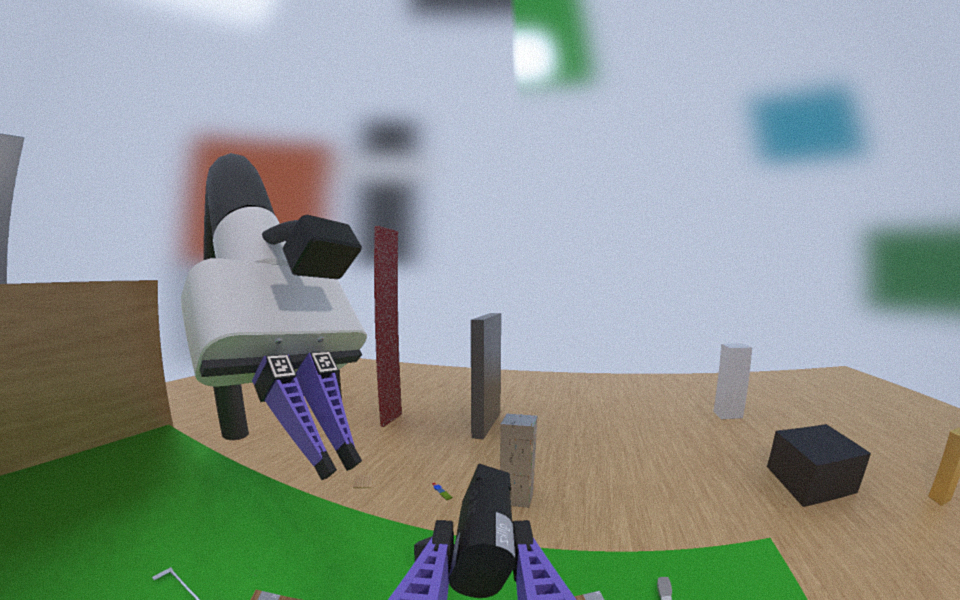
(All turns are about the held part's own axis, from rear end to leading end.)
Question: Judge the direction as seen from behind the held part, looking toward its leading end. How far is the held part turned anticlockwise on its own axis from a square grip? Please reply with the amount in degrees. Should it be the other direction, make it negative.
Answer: -20
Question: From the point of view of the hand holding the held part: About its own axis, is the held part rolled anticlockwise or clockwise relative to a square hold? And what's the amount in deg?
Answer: 20° clockwise
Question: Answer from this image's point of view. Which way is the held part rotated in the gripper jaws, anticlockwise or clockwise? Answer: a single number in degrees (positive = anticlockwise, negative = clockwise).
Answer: -20
